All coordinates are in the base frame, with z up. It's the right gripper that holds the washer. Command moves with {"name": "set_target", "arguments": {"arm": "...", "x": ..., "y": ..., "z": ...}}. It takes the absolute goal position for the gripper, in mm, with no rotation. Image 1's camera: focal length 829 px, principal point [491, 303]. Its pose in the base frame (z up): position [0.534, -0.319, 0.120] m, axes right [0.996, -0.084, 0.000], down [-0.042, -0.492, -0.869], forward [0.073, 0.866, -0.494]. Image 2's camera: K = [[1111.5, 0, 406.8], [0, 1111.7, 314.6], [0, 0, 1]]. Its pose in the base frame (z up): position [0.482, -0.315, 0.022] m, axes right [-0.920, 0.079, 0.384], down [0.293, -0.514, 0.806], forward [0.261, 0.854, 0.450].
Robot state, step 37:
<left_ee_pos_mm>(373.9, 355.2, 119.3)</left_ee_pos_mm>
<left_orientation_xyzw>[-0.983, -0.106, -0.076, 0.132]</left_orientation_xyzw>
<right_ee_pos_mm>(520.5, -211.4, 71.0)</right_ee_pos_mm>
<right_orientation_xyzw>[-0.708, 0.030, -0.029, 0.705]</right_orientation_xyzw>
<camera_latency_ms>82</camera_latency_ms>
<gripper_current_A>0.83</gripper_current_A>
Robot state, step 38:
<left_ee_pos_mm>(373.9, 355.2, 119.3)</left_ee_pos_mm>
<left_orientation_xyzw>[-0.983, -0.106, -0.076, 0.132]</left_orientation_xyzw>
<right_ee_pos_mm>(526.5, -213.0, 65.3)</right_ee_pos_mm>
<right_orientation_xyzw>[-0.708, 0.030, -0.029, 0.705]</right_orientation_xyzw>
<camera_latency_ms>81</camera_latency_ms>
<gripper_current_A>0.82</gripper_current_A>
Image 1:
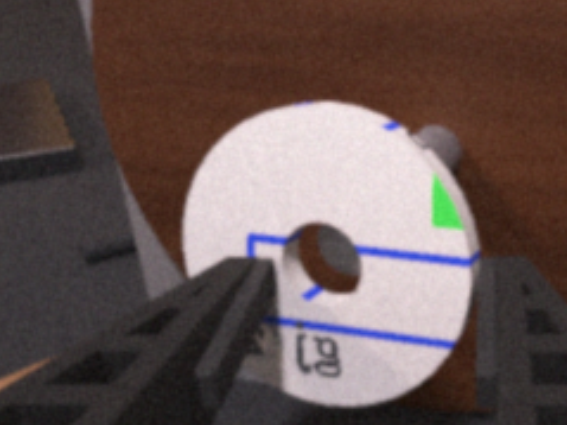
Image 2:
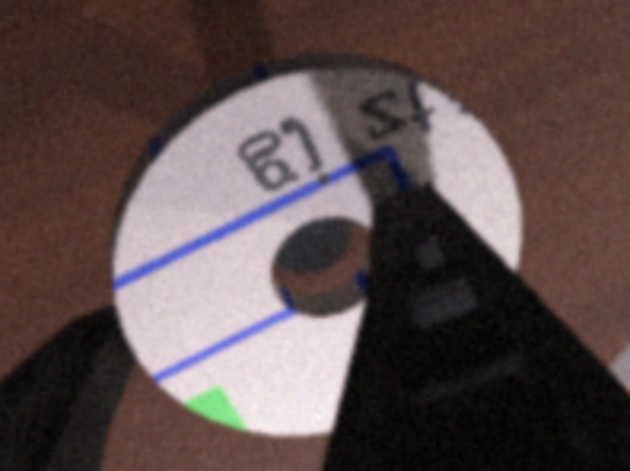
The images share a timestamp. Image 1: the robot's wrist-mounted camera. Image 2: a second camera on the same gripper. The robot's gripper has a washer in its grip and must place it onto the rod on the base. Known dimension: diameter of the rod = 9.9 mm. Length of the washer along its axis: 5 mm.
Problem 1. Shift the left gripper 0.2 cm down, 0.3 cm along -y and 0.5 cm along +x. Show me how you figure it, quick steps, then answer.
Now at (373.9, 355.2, 119.3)
Move by (5.0, -3.0, -2.0)
x: 373.9 + 5.0 = 378.9
y: 355.2 - 3.0 = 352.2
z: 119.3 - 2.0 = 117.3
So: {"name": "set_target", "arguments": {"arm": "left", "x": 378.9, "y": 352.2, "z": 117.3}}
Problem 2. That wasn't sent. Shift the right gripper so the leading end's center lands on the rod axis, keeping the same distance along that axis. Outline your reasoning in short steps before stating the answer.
Now at (526.5, -213.0, 65.3)
Move by (0.2, -0.1, -0.3)
x: 526.5 + 0.2 = 526.7
y: -213.0 - 0.1 = -213.1
z: 65.3 - 0.3 = 65.0
So: {"name": "set_target", "arguments": {"arm": "right", "x": 526.7, "y": -213.1, "z": 65.0}}
